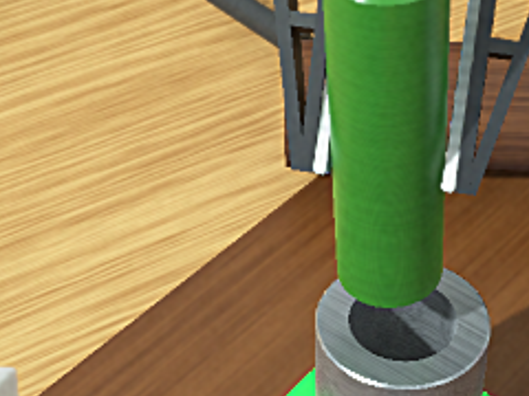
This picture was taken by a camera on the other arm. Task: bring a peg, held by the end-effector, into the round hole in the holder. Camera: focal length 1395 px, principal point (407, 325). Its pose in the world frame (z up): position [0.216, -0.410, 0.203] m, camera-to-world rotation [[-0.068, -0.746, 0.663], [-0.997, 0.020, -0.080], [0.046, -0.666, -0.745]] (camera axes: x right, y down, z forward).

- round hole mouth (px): (403, 319)
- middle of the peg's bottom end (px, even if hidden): (390, 276)
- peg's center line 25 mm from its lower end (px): (388, 158)
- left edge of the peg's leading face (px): (350, 275)
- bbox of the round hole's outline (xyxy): [348, 280, 457, 361]
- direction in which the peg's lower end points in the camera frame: [0.00, 0.65, 0.76]
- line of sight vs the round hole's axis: 42°
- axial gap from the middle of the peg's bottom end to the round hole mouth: 8 mm
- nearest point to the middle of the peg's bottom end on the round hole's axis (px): (405, 286)
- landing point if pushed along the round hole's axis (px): (388, 310)
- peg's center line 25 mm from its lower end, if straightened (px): (396, 156)
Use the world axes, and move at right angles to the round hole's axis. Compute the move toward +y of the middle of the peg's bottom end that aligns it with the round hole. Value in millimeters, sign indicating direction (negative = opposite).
-2
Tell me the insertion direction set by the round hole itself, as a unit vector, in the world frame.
[0.00, 0.00, -1.00]
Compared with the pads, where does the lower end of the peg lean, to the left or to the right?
right
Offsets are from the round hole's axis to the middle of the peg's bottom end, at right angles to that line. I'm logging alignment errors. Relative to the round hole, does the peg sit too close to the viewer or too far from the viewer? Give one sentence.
It sits too far from the viewer.
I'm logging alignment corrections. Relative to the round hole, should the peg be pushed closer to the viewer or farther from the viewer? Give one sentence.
It should be pushed closer to the viewer.
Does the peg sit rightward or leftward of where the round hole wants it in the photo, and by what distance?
Leftward, 2 mm
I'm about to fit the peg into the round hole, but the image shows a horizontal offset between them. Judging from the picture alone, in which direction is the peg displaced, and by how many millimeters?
Left, 2 mm.
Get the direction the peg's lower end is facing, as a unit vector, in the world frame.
[0.01, -0.04, -1.00]
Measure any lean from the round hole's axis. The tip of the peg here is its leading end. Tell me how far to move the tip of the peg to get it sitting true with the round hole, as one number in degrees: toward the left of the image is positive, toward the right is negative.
2°
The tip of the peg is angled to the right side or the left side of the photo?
It is angled to the right side.
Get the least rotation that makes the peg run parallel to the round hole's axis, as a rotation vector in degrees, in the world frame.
[3, 1, 0]
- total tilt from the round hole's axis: 3°
